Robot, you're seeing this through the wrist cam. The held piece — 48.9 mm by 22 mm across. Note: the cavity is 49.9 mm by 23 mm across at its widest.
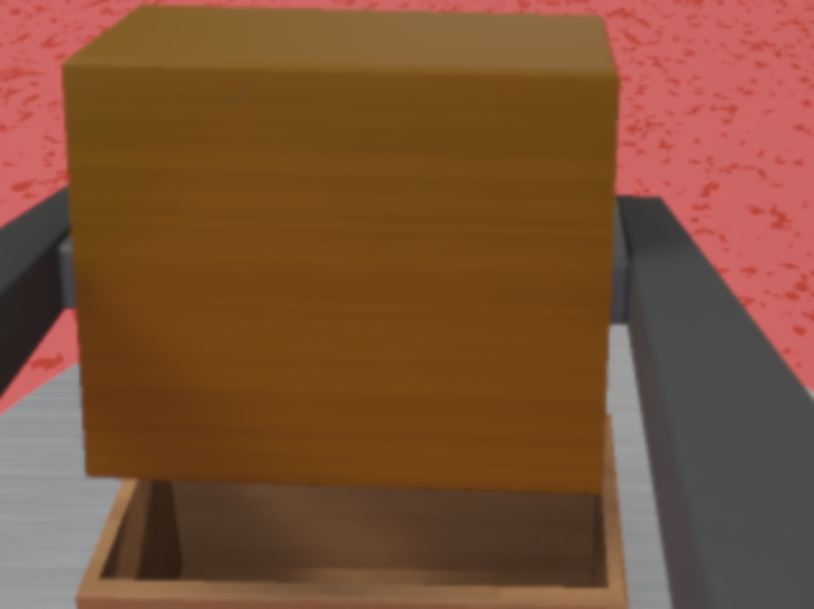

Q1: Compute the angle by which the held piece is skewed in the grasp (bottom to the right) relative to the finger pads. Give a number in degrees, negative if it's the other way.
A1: 0.0
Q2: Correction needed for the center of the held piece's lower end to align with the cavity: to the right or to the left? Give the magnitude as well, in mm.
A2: Right, 0.4 mm
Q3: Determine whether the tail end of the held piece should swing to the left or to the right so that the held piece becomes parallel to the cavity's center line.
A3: Left
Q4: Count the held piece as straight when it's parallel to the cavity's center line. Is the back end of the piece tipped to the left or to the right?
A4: right
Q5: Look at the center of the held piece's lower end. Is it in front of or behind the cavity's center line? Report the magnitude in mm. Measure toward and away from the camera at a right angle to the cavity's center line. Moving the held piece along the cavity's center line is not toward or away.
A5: Behind, 0.2 mm
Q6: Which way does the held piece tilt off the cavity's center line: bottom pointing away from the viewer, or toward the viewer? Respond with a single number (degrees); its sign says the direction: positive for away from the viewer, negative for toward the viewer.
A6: -9.6
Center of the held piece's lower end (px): [358, 424]
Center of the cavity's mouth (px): [366, 494]
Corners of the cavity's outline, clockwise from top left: [162, 415], [596, 421], [609, 588], [98, 579]
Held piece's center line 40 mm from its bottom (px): [355, 49]
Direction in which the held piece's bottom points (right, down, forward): [-0.02, 0.98, 0.22]
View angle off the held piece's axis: 58.2 degrees
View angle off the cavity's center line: 45.7 degrees
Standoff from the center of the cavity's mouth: 9.2 mm
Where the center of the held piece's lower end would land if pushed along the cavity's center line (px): [362, 493]
